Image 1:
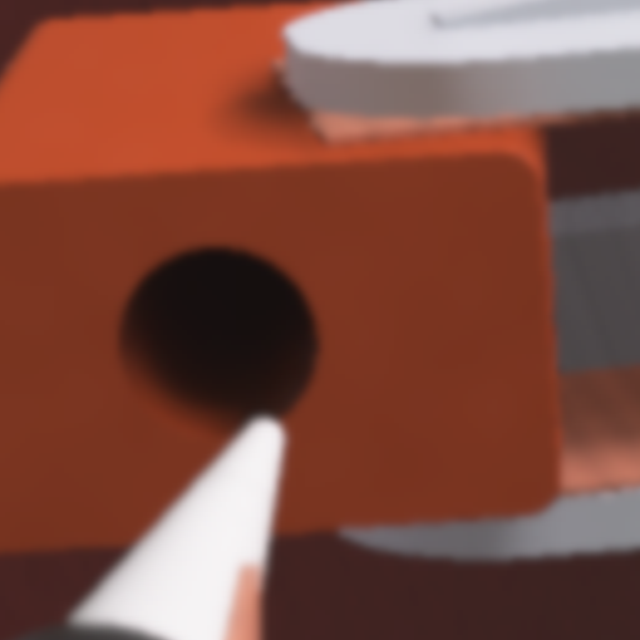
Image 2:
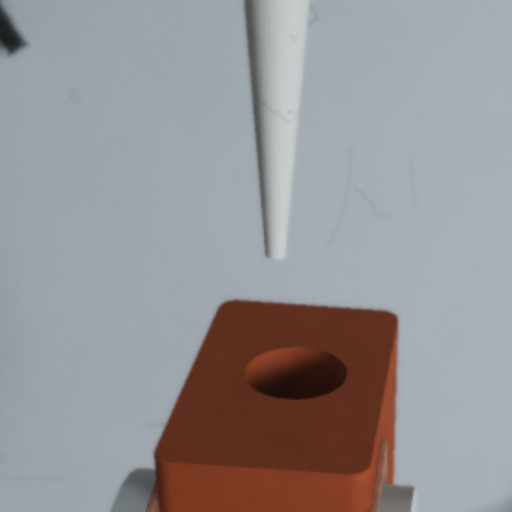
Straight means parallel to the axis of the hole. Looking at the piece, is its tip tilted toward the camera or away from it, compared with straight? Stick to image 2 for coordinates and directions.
toward
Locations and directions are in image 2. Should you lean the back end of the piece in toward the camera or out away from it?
toward
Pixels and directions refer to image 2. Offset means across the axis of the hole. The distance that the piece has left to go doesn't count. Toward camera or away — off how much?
2.8 mm toward the camera.
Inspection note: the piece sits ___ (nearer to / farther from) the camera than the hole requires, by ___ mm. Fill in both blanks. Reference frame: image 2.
Nearer to, 2.8 mm
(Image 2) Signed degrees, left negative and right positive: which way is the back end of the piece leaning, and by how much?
+2°
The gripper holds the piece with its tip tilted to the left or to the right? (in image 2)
The tip is tilted to the left.
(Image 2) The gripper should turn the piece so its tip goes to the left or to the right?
So the tip goes to the right.
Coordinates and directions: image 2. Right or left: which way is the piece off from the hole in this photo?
It's off to the left.
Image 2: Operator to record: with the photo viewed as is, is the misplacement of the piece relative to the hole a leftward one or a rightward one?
Leftward
